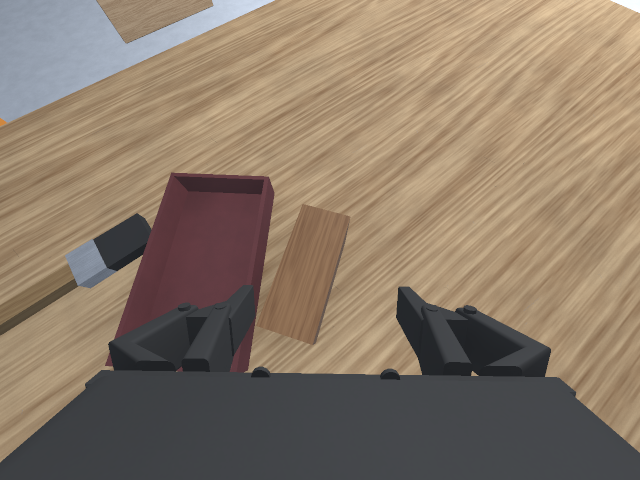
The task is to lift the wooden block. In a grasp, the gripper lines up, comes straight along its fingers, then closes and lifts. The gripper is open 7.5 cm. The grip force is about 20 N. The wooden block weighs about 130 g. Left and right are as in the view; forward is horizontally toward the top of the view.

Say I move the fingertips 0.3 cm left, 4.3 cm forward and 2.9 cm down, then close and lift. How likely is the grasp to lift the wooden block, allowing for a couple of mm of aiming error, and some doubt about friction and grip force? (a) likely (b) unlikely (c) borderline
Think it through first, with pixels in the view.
Open fingertips: [267, 244] and [374, 244]
Their height above the table: 6.6 cm
Way in: clear.
Between the pads: nothing. They close 0.4 cm short of it.
Answer: b

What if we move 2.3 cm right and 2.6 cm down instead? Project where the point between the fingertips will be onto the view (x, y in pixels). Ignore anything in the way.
[361, 307]

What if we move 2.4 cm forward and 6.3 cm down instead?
[325, 282]

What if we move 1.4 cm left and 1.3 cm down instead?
[301, 305]

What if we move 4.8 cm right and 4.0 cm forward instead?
[407, 230]
